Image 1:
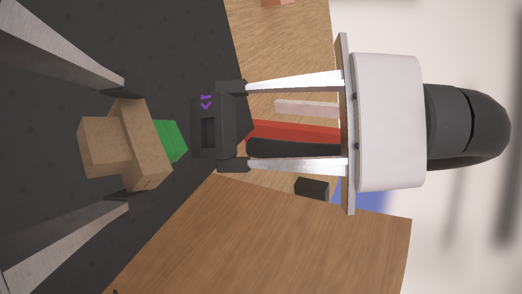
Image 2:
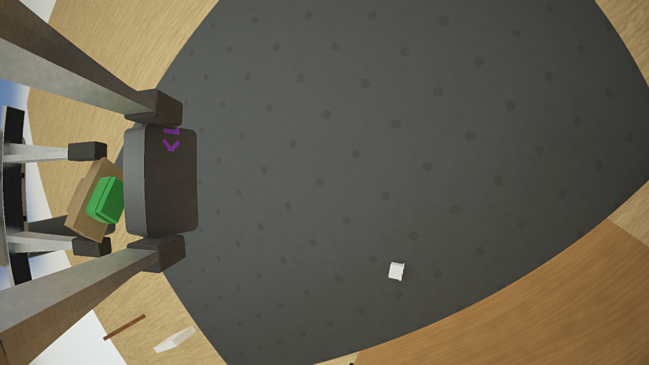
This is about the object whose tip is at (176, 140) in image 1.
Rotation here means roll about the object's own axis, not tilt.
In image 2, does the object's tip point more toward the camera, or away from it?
toward

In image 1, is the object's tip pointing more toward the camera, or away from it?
away

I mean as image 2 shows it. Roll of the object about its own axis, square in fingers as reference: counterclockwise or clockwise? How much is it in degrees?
clockwise, 32°
